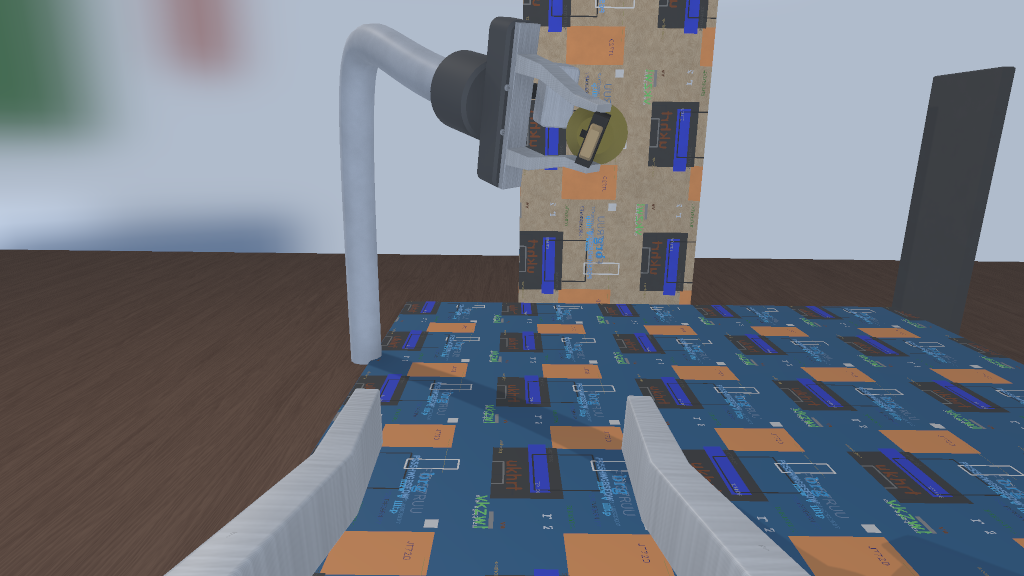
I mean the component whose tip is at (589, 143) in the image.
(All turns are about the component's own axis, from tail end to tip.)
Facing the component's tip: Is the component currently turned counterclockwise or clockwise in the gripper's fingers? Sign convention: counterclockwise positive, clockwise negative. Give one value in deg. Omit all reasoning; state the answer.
-12
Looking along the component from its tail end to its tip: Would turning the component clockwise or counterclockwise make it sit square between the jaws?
Clockwise
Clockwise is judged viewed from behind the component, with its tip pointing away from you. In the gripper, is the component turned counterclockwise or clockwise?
Counterclockwise
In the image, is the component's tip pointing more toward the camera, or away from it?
Toward
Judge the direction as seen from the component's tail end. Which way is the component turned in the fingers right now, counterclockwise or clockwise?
Counterclockwise
